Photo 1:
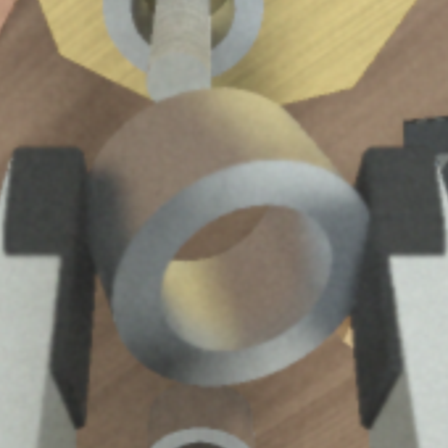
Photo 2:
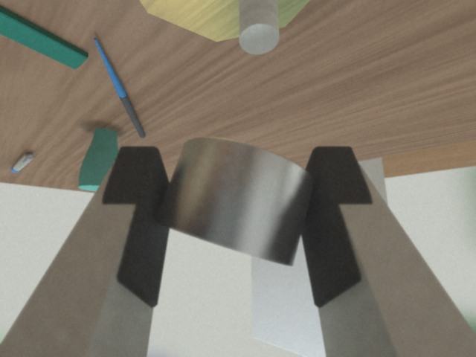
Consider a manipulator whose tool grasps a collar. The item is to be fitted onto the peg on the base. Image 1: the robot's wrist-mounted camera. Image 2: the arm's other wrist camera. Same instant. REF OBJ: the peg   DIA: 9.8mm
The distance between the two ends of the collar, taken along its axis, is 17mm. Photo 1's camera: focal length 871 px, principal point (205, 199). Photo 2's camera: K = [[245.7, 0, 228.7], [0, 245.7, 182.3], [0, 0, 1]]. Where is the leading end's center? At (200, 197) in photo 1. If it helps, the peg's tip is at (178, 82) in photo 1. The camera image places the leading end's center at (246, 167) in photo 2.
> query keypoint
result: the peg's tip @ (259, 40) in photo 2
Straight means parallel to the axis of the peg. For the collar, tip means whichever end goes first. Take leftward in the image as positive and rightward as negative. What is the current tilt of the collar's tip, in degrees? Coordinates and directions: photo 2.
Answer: -17°
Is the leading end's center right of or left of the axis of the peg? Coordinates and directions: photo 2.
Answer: Left
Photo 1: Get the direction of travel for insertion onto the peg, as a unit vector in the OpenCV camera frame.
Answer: [0.00, -0.55, 0.84]
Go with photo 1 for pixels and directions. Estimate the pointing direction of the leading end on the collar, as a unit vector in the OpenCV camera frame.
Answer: [-0.30, -0.52, 0.80]
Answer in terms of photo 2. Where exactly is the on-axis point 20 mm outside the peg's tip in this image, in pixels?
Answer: (261, 115)
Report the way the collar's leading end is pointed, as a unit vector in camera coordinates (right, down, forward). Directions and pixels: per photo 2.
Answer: [0.30, -0.93, 0.19]
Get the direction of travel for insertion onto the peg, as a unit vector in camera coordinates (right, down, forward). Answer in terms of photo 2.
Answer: [0.00, -0.98, 0.21]
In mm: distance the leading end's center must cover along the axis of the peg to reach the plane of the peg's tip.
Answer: 32.3 mm
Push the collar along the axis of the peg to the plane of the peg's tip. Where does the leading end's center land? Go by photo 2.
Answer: (244, 41)
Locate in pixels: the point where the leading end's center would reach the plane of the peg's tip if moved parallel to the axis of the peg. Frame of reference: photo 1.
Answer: (201, 80)
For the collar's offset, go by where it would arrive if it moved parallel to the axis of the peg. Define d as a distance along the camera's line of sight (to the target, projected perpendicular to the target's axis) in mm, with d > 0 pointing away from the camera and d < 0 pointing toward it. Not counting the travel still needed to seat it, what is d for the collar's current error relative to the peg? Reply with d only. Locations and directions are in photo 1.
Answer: -0.6
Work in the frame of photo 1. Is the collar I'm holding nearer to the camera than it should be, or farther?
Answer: It's nearer than it should be.
